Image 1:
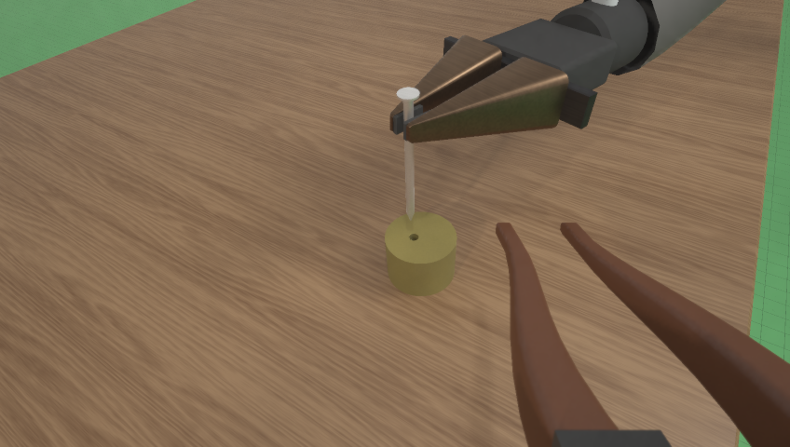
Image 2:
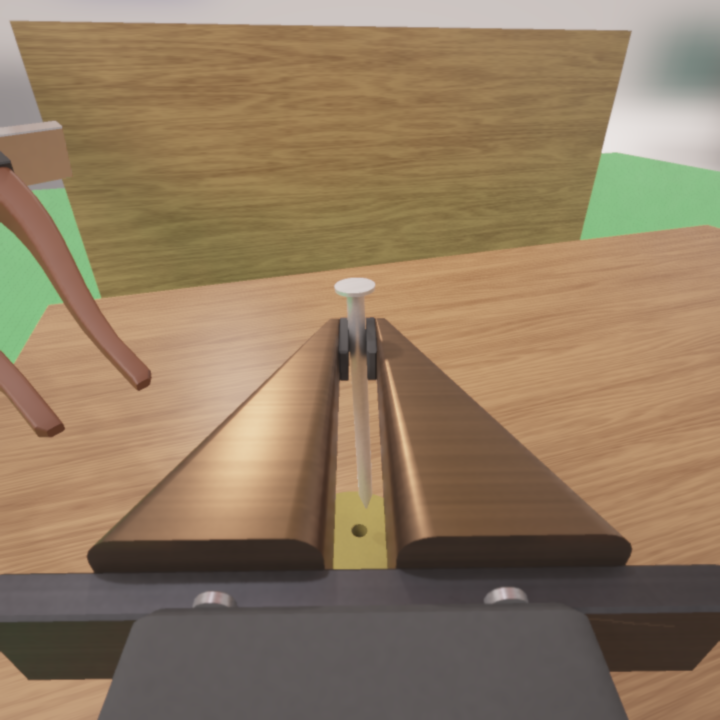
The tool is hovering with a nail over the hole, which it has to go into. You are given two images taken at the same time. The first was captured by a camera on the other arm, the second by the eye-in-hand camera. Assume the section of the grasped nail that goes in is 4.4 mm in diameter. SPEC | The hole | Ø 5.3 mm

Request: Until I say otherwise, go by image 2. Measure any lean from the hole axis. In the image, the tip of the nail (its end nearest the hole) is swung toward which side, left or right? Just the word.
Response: right

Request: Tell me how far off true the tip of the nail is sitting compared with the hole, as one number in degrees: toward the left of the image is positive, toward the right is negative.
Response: -2.0°

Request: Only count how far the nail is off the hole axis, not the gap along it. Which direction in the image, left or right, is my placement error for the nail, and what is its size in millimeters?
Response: Right, 2.3 mm
